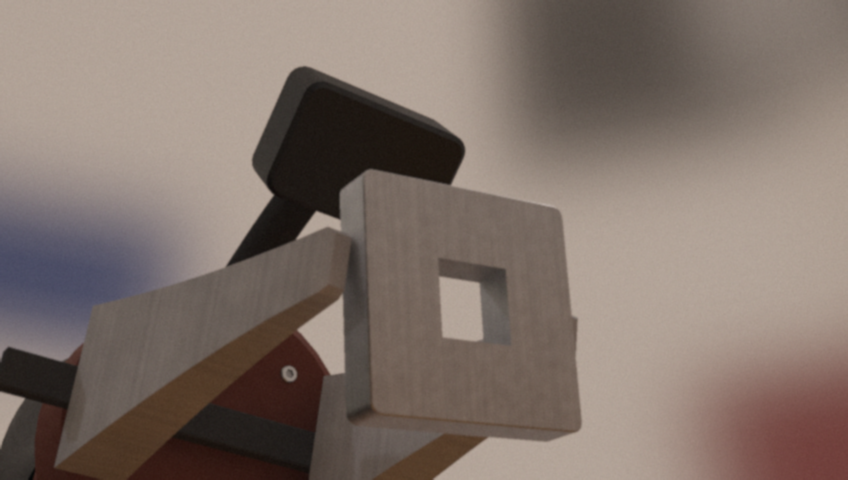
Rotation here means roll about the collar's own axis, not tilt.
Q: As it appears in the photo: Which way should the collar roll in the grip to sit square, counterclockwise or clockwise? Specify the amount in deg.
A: clockwise, 10.4 degrees
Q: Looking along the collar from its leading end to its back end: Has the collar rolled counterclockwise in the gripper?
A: yes
